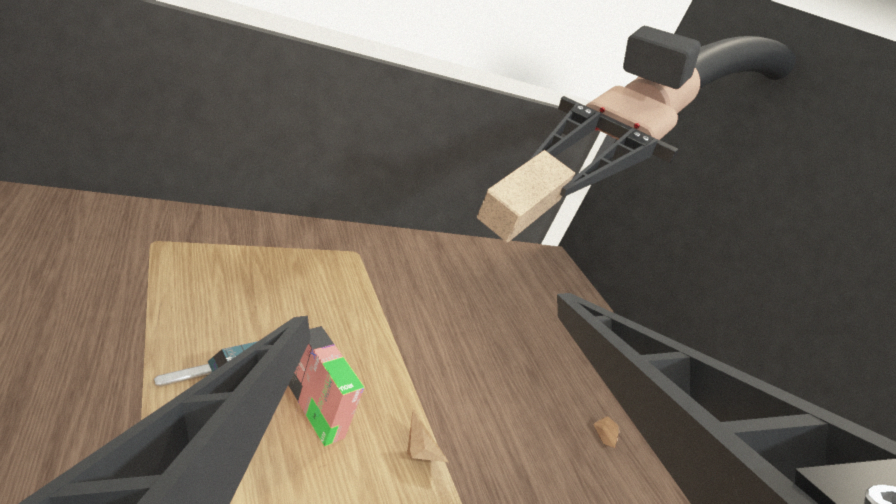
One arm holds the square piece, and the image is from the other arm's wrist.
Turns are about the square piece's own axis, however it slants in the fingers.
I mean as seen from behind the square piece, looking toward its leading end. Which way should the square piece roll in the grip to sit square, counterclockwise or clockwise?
Clockwise

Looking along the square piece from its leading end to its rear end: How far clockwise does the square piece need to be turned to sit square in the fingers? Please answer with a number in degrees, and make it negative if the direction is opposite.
-10

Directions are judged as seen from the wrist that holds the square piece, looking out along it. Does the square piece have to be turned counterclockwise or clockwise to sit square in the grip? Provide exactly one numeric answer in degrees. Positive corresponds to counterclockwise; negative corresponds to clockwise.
-10

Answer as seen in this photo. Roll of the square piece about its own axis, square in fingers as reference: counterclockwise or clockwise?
Clockwise

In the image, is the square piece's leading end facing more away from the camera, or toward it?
Toward
